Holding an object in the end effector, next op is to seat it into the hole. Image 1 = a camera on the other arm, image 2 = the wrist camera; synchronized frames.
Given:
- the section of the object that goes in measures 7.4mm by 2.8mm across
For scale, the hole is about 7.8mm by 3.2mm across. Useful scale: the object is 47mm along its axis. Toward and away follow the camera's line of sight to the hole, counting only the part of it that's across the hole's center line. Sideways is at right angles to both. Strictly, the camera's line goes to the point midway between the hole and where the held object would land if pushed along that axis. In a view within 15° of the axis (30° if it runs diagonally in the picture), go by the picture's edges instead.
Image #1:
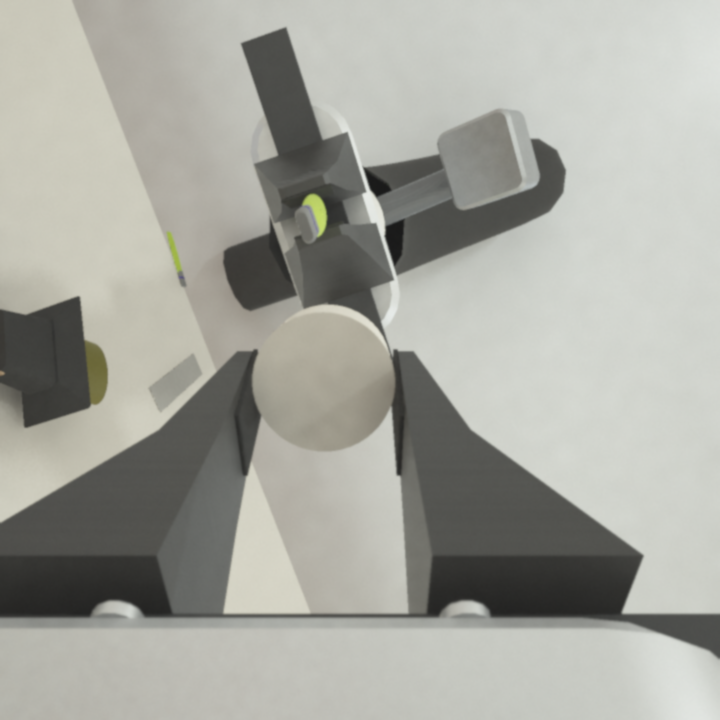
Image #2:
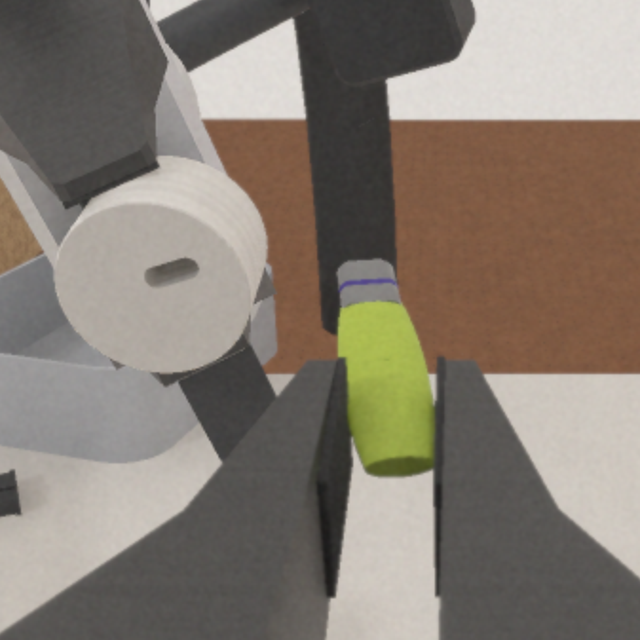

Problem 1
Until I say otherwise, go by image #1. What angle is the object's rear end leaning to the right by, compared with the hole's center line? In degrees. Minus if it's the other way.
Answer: 0
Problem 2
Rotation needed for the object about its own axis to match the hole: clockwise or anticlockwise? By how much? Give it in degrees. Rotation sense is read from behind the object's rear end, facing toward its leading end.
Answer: 18° anticlockwise
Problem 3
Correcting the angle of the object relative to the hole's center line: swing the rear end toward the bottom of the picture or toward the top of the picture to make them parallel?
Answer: down
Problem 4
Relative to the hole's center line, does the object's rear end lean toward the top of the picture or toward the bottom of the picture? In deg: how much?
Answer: 9° up
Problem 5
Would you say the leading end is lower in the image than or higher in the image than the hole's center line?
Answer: higher
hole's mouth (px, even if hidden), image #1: [336, 350]
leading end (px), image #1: [304, 226]
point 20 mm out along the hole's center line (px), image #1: [339, 337]
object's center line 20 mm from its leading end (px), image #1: [312, 217]
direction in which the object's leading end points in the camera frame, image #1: [-0.01, 0.32, -0.95]
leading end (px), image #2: [364, 268]
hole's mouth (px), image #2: [171, 273]
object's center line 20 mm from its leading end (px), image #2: [377, 336]
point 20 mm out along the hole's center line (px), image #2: [135, 349]
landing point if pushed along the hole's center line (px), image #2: [365, 261]
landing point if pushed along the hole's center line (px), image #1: [303, 226]
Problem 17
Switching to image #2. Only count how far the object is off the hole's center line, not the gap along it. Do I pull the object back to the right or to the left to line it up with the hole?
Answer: left
